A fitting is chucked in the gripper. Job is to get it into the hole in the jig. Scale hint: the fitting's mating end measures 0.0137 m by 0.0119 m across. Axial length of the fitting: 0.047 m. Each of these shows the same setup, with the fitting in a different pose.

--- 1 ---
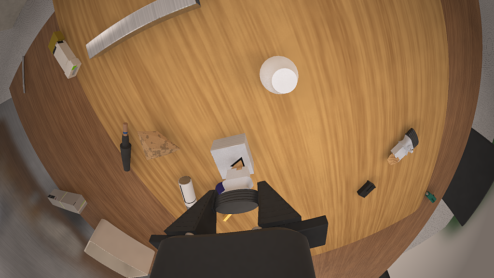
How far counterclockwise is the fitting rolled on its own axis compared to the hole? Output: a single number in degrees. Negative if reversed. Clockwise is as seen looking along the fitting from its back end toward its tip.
0.0

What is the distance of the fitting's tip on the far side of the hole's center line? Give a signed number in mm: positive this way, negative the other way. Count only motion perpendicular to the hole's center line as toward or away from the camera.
0.0

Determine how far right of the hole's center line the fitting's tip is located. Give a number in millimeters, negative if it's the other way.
0.0

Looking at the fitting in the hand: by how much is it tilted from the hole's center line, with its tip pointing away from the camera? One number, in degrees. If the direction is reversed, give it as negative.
0.0

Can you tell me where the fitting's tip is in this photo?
(239, 164)

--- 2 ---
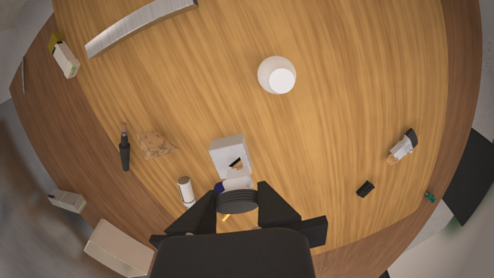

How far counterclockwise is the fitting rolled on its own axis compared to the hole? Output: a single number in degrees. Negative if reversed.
0.0

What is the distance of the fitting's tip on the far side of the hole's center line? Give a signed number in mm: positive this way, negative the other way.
-0.4

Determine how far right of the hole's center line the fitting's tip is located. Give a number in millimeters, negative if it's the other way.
1.7

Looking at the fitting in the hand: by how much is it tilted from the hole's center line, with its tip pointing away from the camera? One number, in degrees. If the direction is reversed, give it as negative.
-0.2

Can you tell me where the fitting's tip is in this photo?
(239, 164)

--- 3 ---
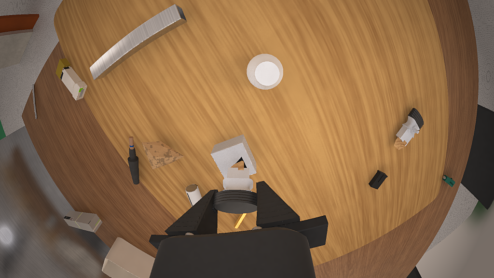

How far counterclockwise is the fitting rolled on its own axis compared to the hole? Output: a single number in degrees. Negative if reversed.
-23.1

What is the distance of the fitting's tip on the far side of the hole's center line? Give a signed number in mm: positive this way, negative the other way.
-1.4

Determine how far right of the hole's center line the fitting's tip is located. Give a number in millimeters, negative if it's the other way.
-0.9

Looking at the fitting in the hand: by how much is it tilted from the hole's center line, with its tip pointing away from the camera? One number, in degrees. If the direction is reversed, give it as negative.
-5.0

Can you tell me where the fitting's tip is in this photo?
(239, 164)

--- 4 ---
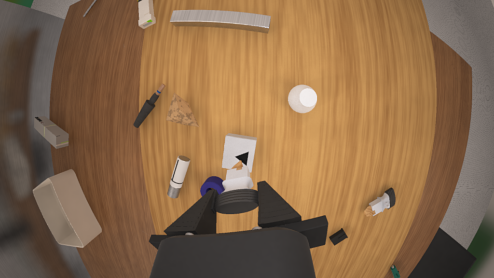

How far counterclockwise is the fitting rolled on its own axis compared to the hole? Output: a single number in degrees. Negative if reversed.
22.3

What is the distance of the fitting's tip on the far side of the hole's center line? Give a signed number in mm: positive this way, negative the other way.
0.9

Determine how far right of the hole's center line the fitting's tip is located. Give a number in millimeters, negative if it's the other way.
-1.6

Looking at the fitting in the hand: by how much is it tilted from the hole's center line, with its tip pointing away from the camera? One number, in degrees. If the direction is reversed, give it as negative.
-18.1

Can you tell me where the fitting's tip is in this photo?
(239, 164)

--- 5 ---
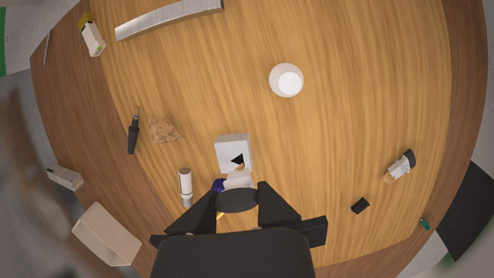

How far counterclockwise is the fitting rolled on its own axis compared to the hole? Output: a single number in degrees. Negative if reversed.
7.5

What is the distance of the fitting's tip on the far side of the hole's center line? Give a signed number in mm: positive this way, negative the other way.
1.3

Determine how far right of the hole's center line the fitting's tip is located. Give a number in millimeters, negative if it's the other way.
3.0

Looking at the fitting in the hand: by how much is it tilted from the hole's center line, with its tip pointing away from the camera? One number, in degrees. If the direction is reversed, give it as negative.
0.8

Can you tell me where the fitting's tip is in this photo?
(241, 167)

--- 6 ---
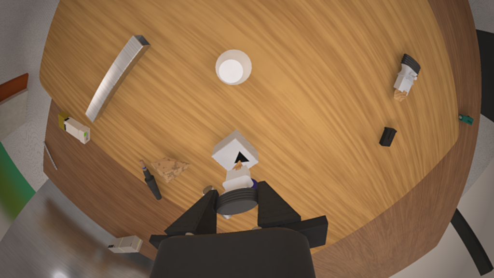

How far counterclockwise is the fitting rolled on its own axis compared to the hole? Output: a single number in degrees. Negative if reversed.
-15.7

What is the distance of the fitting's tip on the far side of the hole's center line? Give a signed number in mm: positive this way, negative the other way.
-1.4

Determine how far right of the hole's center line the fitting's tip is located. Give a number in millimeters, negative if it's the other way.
-1.3

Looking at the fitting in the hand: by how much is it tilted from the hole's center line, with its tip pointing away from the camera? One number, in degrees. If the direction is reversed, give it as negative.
0.0

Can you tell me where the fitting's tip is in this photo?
(239, 164)

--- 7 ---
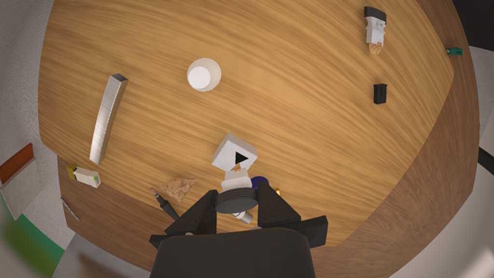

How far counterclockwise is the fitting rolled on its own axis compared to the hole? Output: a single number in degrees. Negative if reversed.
-41.4

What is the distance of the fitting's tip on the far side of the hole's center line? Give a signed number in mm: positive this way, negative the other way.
1.6

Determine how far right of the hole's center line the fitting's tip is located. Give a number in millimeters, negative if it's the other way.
-2.9

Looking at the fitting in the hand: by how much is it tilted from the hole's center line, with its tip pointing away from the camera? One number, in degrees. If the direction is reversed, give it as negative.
1.5

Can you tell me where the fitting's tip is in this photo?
(237, 167)

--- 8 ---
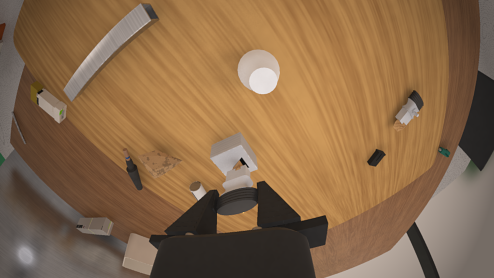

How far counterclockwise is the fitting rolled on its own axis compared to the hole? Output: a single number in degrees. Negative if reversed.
-0.9

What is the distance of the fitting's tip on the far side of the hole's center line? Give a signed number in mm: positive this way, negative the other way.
-0.6

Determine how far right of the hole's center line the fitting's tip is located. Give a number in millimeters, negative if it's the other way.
-1.9

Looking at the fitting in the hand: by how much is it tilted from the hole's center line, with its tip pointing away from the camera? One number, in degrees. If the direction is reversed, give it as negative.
7.7

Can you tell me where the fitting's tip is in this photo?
(239, 164)
